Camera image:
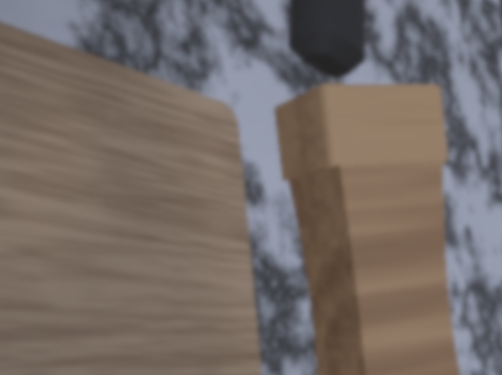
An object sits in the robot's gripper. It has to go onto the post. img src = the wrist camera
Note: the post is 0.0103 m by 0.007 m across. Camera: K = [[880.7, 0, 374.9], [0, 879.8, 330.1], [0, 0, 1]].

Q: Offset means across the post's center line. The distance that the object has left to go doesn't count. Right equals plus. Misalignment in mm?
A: 3.4 mm

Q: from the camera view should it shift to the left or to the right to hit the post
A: to the left

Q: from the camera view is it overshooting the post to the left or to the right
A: to the right

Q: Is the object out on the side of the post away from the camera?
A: No

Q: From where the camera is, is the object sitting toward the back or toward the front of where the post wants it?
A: front

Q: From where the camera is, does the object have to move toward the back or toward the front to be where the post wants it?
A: back

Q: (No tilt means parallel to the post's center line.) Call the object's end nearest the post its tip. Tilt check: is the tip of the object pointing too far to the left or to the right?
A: left

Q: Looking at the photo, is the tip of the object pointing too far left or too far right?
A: It's pointing too far left.

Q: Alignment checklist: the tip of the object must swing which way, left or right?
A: right

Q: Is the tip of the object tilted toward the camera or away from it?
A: toward

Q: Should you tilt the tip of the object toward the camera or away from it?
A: away
